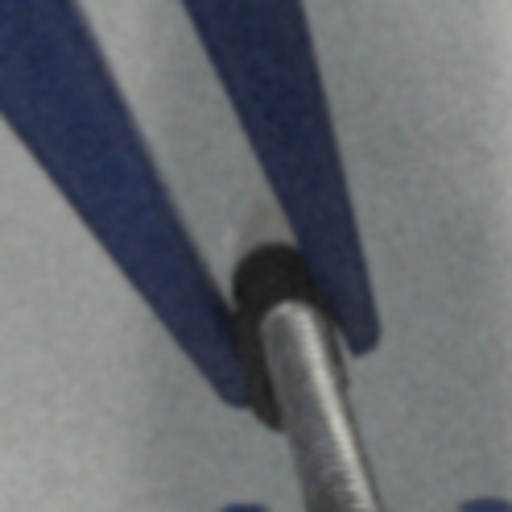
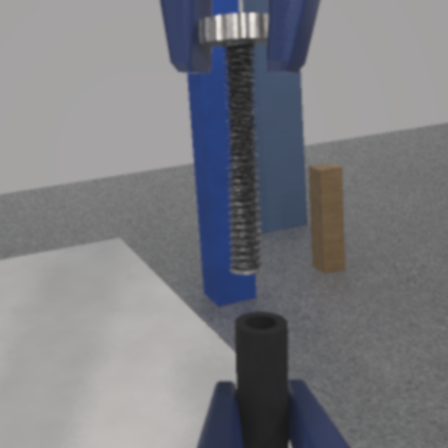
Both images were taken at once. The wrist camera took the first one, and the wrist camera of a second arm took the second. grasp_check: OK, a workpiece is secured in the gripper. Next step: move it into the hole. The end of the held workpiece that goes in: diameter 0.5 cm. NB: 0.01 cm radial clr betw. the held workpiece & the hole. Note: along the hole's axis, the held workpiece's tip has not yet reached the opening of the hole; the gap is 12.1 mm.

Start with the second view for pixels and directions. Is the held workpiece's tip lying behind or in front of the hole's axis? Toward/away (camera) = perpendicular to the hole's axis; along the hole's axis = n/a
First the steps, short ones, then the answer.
The second view: tip at (246, 271), hole at (261, 322)
The first view: tip at (293, 330), hole at (295, 384)
Let g be the gap along the axis, d the offset away from the second view's camera, and s the offset to the right in the second view
s ≈ -2.1 mm
In the second view it looks 7.5 mm out along the axis: 0.91 g + 0.42 d = 7.5
In the first view it looks -3.9 mm out along the axis: 0.35 g + 0.92 d + 0.16 s = -3.9
Solving: g = 12.2 mm, d = -8.5 mm
Answer: In front
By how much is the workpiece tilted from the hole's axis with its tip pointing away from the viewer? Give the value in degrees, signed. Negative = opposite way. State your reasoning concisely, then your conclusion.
If it were straight, the workpiece would be seen about 69° from end-on
It's seen about 78° from end-on
Its back end leans 78 - 69 = 9° away from the viewer, so its tip points toward the viewer
Answer: -9
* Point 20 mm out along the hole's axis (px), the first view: (313, 482)
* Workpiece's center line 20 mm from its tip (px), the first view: (333, 470)
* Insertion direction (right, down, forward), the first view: [0.03, -0.10, 0.99]
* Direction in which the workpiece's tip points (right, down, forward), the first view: [-0.04, -0.24, 0.97]
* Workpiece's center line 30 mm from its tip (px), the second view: (239, 72)
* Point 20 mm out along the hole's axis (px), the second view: (258, 205)
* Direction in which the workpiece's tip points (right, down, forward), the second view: [0.04, 1.00, 0.05]
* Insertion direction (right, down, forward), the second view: [0.05, 0.98, 0.20]
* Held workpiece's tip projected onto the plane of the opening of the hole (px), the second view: (248, 345)
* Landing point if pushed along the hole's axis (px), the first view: (283, 282)
